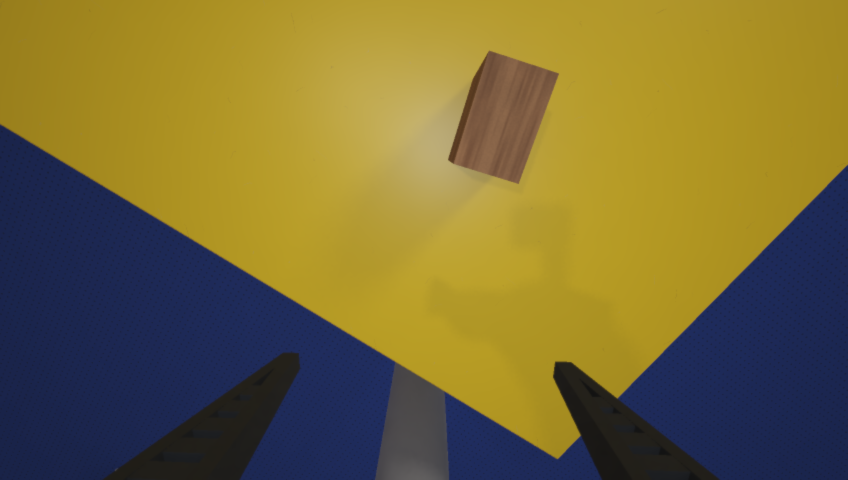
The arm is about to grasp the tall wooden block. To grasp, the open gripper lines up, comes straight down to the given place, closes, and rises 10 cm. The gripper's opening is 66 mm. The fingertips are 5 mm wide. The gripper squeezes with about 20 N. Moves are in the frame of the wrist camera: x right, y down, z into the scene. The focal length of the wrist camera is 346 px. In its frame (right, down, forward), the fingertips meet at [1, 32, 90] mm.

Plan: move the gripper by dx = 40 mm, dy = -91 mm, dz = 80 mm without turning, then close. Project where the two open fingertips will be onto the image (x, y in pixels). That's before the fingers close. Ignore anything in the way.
[440, 118] and [575, 121]

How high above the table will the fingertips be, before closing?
61 mm

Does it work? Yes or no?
Yes

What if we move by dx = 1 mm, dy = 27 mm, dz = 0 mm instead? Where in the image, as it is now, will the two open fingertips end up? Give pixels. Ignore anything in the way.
[303, 466] and [559, 476]

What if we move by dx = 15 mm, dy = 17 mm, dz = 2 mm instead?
[358, 421] and [607, 430]

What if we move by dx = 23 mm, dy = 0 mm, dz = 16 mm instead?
[394, 342] and [610, 349]

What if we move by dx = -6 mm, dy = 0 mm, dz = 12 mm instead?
[294, 346] and [518, 353]

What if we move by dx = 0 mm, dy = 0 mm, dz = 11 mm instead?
[313, 347] and [539, 354]

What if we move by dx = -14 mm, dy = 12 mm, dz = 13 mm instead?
[267, 386] and [488, 394]

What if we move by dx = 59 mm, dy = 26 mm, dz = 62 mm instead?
[485, 370] and [636, 376]
